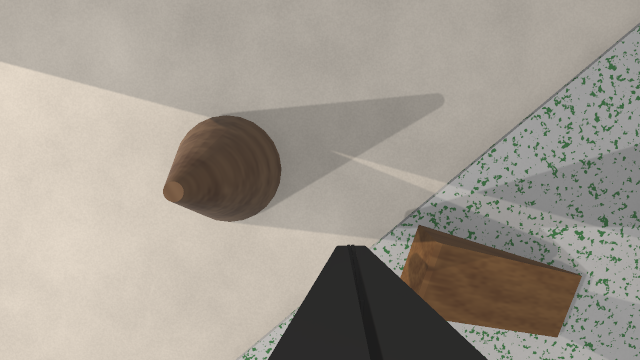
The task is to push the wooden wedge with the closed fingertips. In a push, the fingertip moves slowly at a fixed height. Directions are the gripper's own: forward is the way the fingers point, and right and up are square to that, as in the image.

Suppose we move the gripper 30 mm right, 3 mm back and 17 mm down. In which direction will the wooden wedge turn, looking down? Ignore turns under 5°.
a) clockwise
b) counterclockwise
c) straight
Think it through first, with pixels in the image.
The push goes from (350, 250) to (435, 299).
In the image, it goes mostly right.
The center of mass is at (474, 281). Projected to the push's height, it's at (484, 291).
The push's line passes below the center of mass.
Pushing right, below the center of mass, turns it counterclockwise.
Answer: b
